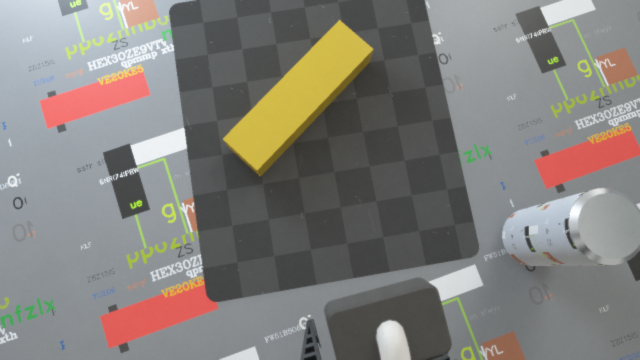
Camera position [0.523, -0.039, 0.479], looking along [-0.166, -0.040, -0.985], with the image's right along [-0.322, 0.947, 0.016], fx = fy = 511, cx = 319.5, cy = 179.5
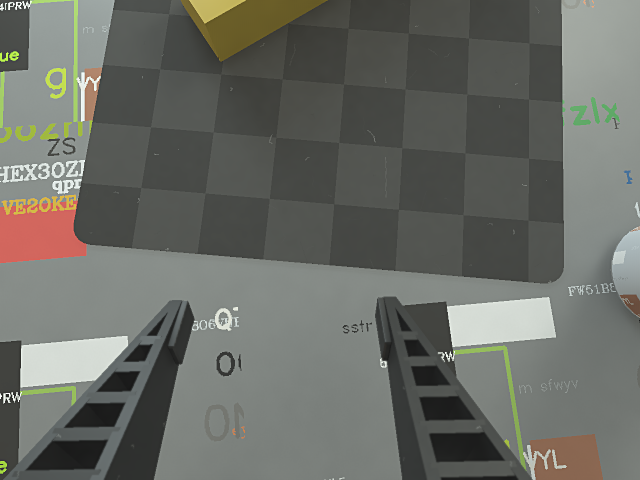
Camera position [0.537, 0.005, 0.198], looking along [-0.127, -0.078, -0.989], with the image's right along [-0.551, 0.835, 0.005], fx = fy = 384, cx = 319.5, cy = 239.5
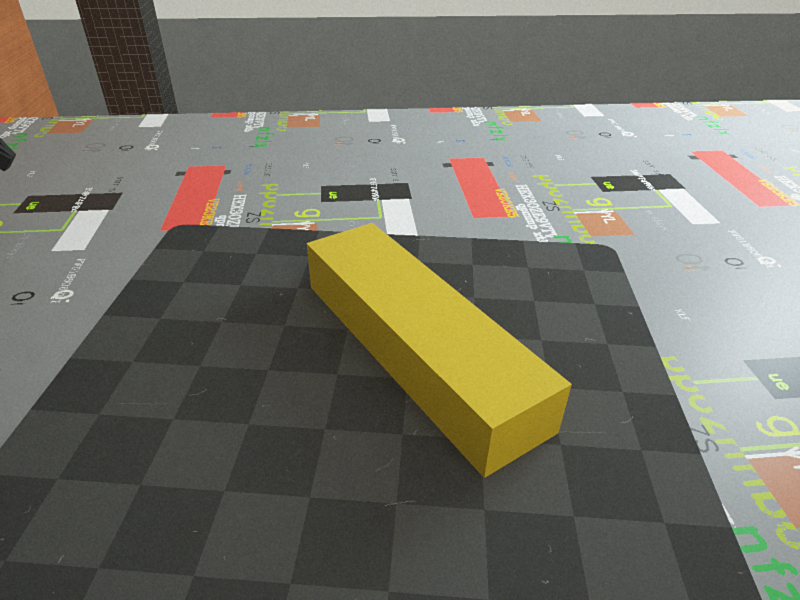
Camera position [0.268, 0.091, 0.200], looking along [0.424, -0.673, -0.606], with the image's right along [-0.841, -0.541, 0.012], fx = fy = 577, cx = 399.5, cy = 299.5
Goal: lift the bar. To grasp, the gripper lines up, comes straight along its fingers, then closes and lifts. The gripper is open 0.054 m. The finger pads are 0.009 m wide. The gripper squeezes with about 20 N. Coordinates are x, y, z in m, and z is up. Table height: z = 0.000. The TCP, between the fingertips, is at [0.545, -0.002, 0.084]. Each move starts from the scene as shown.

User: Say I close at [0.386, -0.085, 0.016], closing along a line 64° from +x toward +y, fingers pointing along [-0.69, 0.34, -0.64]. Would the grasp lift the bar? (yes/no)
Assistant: no

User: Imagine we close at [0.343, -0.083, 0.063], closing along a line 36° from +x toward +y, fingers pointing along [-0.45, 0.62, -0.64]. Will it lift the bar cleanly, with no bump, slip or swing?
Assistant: No

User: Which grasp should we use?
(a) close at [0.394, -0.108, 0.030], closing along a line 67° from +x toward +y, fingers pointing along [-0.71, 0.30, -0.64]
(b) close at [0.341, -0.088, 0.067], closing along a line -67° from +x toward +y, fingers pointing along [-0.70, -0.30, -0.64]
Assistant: (a)
